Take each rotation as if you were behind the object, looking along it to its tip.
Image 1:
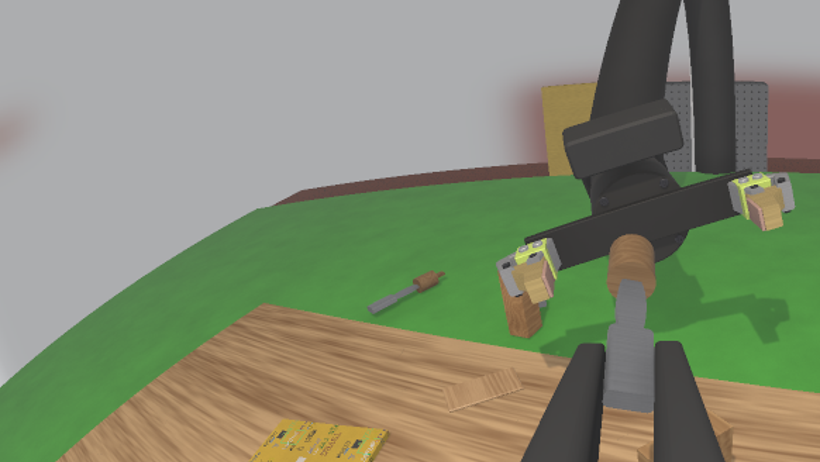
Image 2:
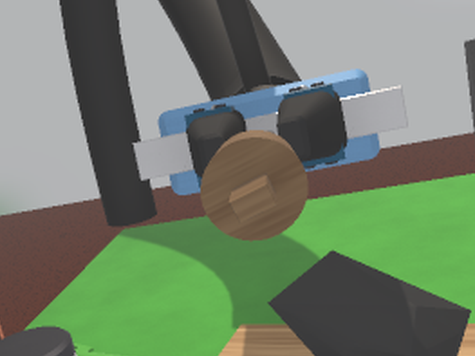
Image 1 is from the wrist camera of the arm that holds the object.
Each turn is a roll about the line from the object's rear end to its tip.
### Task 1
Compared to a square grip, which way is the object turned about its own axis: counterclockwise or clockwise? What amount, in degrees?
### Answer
Clockwise, 15°
